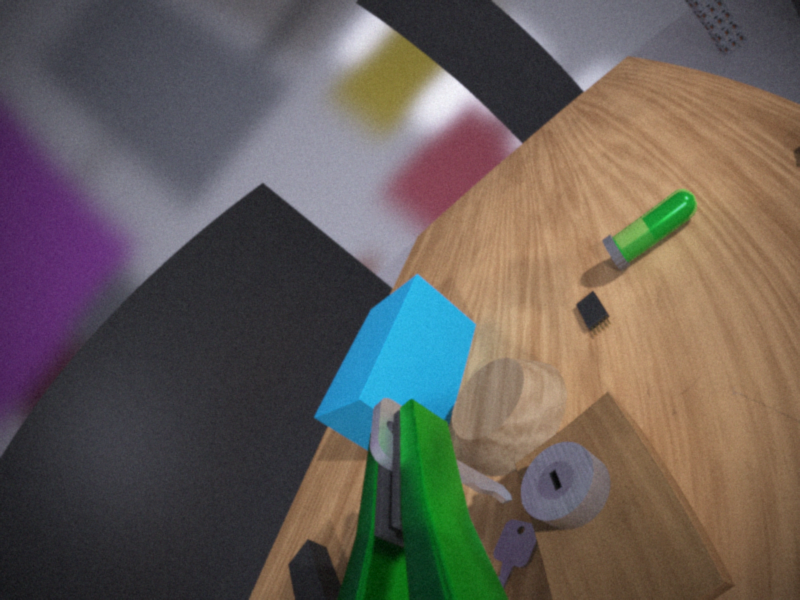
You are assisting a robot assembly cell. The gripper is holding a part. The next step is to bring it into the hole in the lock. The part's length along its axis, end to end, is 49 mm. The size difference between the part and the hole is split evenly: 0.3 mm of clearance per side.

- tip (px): (508, 498)
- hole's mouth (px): (555, 480)
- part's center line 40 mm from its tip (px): (406, 441)
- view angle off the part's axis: 43°
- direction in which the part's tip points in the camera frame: [0.75, 0.61, 0.25]
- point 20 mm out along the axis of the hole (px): (516, 455)
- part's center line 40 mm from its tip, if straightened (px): (406, 441)
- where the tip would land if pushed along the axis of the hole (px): (522, 505)

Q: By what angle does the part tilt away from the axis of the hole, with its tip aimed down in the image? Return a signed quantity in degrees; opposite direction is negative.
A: 0

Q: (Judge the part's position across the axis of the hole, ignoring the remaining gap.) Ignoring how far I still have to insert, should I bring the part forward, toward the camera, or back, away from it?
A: I should bring it forward.

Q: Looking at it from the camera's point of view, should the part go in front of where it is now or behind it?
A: front

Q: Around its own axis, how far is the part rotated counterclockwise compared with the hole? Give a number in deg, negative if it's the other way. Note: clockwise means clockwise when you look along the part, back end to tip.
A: +1
